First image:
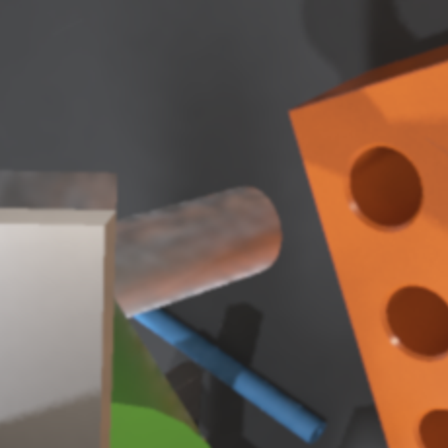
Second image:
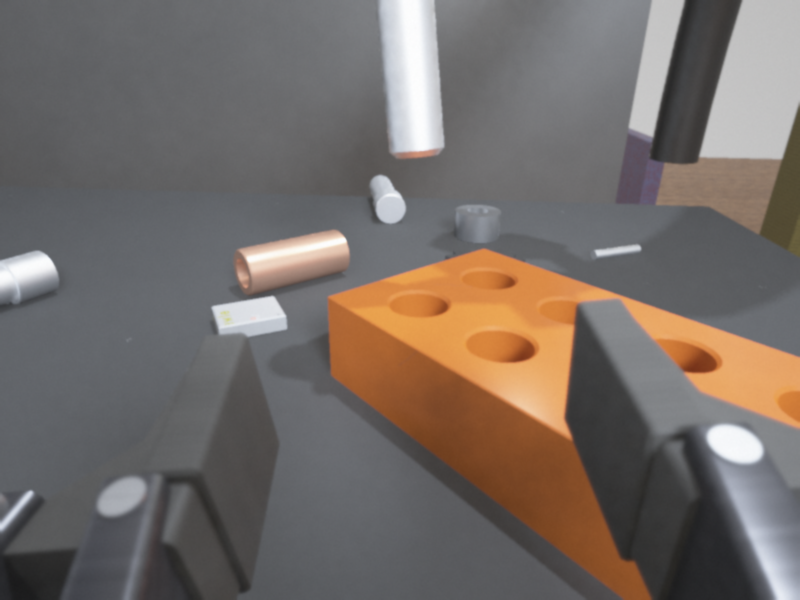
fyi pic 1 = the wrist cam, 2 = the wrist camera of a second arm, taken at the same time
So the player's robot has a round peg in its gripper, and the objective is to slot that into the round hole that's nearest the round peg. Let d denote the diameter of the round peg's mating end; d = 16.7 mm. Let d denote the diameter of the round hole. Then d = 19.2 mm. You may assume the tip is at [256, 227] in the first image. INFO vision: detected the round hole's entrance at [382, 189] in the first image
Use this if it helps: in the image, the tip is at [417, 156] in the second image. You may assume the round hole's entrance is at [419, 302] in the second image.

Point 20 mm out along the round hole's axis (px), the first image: [327, 222]
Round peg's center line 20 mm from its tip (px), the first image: [179, 251]
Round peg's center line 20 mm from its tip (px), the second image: [411, 86]
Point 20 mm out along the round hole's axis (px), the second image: [420, 244]
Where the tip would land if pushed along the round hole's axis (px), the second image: [413, 290]
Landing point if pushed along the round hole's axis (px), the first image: [392, 148]
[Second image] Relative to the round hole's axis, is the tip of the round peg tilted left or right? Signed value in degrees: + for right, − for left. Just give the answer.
6
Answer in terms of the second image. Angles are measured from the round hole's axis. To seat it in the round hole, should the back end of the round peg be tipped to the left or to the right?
right
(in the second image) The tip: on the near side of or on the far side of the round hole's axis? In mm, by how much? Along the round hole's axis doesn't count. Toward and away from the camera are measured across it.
Far side, 10 mm
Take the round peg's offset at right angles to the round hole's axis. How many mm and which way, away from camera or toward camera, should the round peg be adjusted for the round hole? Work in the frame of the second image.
10 mm toward the camera.
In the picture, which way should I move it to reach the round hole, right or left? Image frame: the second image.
right
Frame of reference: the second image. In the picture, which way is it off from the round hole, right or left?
left
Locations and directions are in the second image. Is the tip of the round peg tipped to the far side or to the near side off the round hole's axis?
Near side
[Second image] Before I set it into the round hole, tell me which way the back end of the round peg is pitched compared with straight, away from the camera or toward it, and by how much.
Away from the camera by 8°
